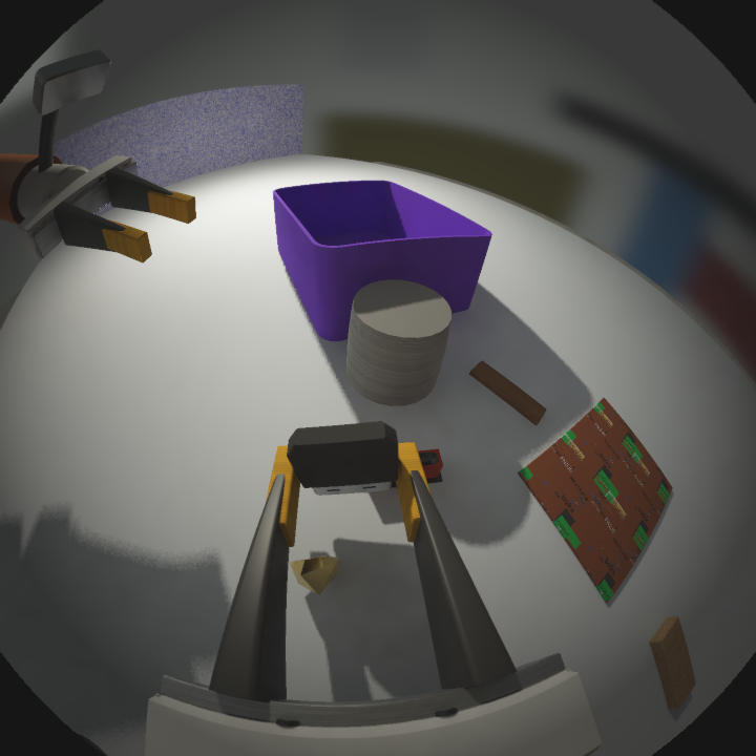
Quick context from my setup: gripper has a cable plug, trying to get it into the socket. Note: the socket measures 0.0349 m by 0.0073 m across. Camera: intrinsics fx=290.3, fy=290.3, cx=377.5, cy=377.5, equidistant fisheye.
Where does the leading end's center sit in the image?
[352, 486]
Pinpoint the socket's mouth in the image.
[403, 461]
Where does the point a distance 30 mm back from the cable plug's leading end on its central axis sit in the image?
[342, 449]
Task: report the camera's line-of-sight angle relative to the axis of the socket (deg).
30 degrees
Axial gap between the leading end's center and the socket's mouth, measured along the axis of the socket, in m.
0.0021 m
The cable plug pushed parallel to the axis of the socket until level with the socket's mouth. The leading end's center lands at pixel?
[352, 488]
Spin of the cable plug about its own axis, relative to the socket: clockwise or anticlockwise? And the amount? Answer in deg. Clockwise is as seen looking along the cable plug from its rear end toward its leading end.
clockwise, 2 degrees
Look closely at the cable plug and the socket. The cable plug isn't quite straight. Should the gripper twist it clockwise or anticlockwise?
anticlockwise
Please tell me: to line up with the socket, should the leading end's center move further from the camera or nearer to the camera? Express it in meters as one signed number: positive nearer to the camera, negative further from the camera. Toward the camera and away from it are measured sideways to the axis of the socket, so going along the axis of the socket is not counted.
-0.0184
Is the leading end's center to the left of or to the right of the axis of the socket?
left
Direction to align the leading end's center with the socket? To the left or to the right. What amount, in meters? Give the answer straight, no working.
right, 0.0214 m
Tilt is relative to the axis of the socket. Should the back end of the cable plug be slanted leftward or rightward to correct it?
It should be slanted rightward.
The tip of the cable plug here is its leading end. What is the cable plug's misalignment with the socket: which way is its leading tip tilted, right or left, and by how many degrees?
Right, 7 degrees
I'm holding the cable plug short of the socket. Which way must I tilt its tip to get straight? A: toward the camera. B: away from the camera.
B
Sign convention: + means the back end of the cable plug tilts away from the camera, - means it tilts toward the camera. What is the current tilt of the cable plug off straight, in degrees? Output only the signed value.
+2
